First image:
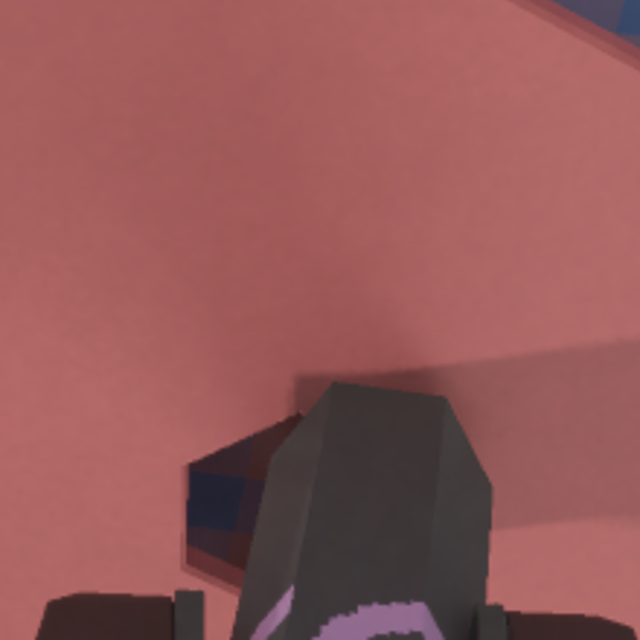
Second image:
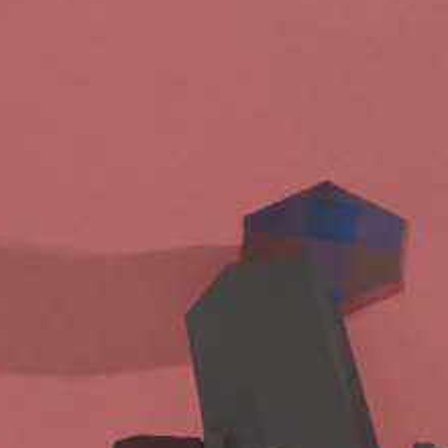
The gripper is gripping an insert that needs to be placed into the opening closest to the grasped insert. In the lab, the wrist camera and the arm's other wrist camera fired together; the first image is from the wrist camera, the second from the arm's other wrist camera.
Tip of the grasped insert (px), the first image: [381, 472]
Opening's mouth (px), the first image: [296, 519]
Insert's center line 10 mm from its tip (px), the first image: [366, 579]
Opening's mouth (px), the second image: [322, 258]
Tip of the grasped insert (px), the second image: [262, 310]
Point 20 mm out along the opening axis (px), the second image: [334, 446]
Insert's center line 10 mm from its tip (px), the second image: [284, 409]
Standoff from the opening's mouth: 1.2 mm
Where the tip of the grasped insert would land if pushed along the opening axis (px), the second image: [262, 300]
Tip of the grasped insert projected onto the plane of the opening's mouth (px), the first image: [380, 458]
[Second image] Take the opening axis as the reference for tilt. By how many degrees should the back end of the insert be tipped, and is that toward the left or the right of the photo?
9°, toward the left.
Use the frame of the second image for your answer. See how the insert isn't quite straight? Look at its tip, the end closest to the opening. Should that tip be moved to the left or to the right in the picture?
Right
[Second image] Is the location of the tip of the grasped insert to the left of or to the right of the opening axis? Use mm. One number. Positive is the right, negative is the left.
-5.0
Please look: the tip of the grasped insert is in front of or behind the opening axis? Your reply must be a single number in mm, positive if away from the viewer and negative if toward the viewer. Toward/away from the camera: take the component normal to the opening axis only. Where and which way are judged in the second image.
4.2
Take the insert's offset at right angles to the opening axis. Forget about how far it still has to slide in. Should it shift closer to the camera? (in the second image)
Yes
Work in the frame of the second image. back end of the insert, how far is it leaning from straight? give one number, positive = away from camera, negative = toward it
+6°
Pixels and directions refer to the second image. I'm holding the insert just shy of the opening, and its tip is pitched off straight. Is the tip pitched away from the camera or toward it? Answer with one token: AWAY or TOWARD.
TOWARD
